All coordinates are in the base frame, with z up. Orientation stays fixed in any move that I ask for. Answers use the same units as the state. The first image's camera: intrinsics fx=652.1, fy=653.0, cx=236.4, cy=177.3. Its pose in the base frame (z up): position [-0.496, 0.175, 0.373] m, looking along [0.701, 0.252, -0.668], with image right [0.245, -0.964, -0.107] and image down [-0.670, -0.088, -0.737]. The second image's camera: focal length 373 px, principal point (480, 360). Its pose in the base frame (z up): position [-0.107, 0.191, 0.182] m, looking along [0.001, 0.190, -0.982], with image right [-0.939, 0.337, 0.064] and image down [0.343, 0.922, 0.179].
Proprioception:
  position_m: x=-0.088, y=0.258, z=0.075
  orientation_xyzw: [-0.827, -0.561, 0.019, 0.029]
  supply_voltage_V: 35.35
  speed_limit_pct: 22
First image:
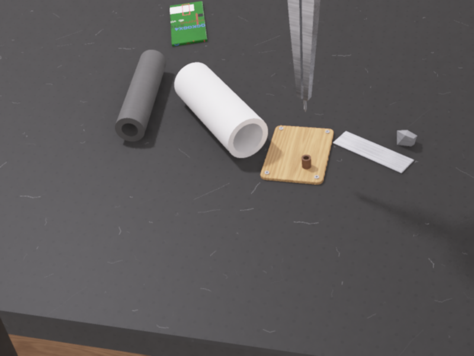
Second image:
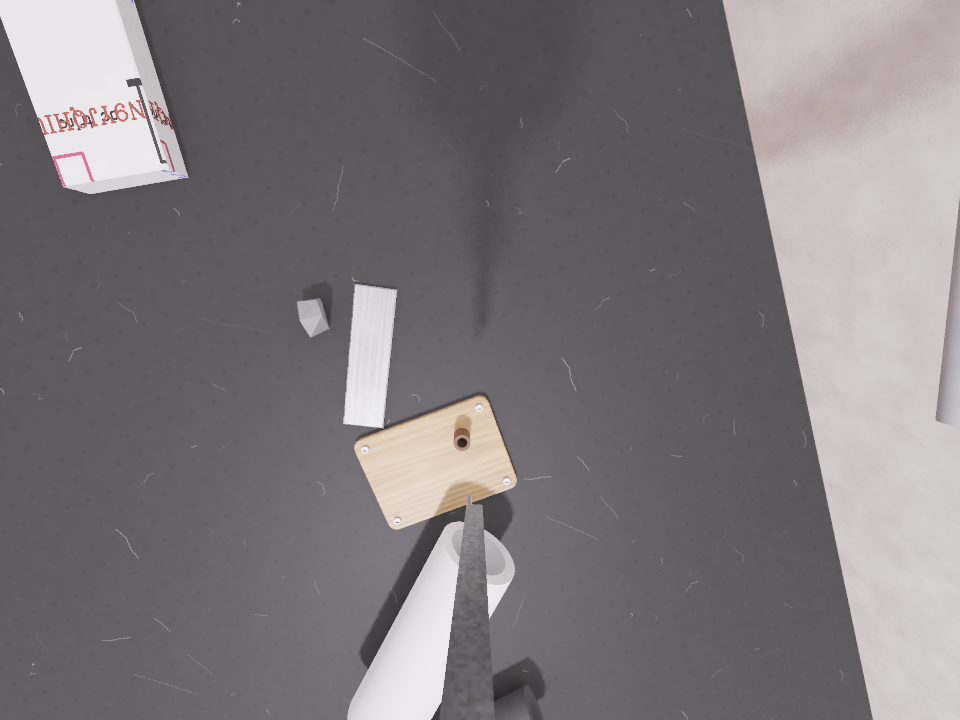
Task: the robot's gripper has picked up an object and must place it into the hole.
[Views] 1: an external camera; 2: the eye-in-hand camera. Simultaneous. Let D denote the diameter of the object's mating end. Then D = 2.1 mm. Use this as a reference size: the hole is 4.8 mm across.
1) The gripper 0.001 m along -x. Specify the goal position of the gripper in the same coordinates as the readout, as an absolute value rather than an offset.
x=-0.089, y=0.258, z=0.075
